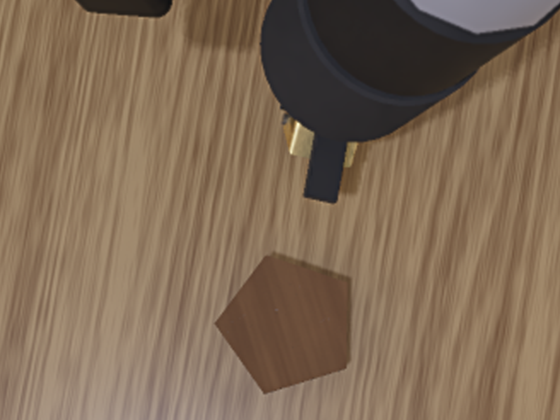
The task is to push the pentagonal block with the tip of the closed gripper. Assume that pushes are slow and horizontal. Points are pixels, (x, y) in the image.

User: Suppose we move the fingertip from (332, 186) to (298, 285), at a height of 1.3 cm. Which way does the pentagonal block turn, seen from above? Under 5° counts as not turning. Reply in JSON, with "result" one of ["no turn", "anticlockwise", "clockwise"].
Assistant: {"result": "no turn"}
